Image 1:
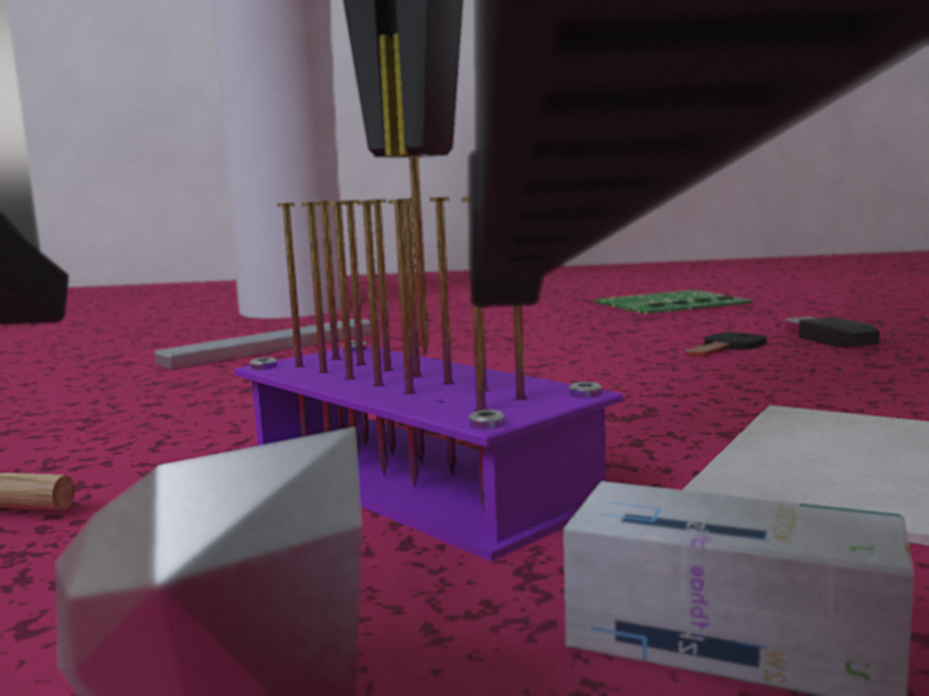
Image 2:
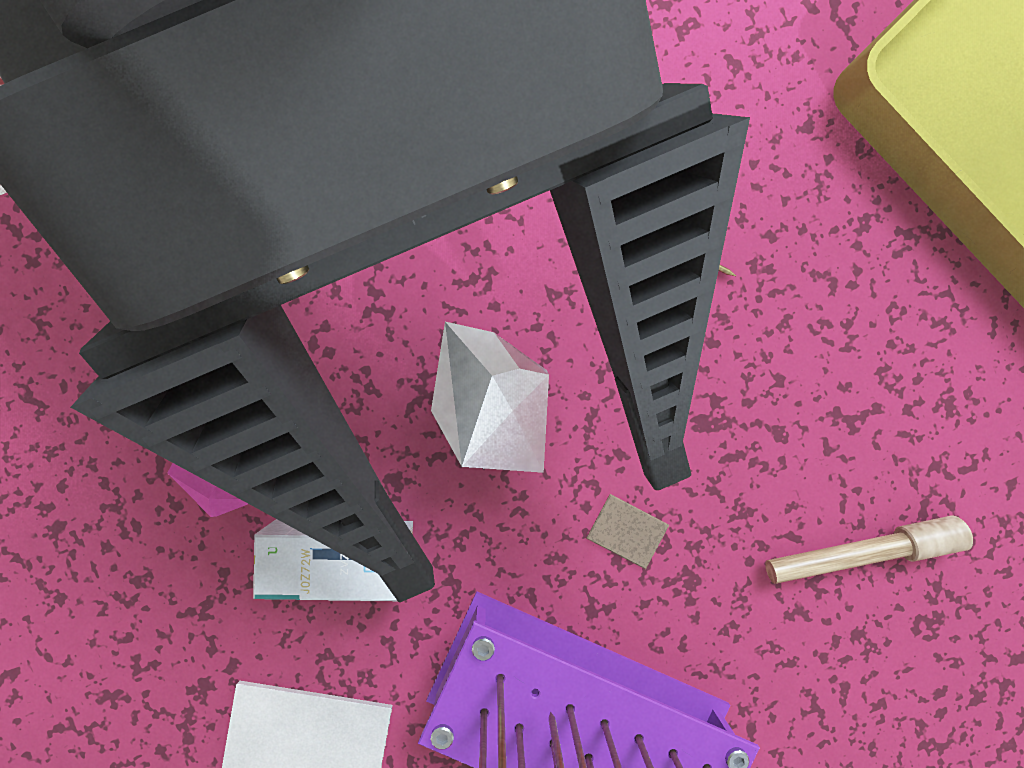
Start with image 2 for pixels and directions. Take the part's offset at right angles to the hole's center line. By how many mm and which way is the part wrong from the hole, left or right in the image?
3.6 mm right
